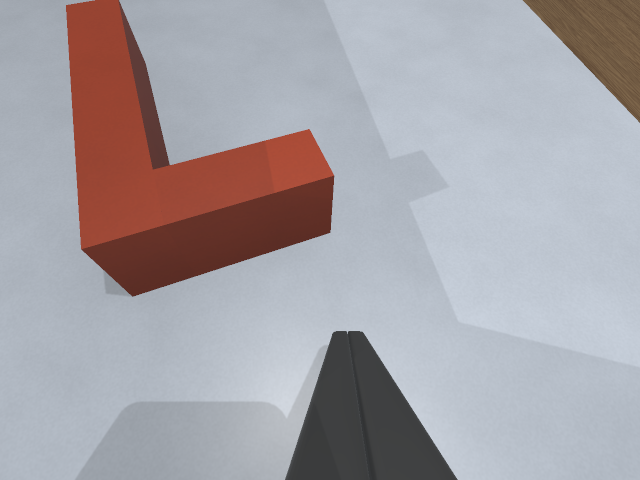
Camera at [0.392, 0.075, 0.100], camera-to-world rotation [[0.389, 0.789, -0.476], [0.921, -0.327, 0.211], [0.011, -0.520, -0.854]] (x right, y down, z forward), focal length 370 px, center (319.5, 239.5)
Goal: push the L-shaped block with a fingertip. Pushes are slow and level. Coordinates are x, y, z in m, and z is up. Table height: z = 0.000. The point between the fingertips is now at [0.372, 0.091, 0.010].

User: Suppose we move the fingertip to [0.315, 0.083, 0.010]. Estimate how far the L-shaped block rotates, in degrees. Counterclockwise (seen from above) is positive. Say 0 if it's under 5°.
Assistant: 8

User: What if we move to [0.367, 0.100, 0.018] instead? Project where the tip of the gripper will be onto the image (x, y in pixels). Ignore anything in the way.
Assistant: [374, 299]

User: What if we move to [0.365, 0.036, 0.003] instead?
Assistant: [121, 415]

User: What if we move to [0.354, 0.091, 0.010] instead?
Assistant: [319, 283]
